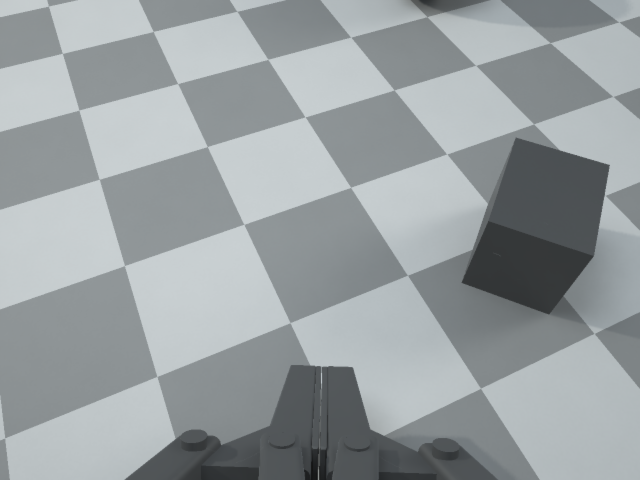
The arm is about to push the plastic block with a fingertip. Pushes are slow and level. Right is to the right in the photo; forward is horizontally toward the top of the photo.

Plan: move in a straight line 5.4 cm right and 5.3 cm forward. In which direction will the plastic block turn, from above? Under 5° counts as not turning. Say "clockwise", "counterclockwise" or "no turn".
clockwise
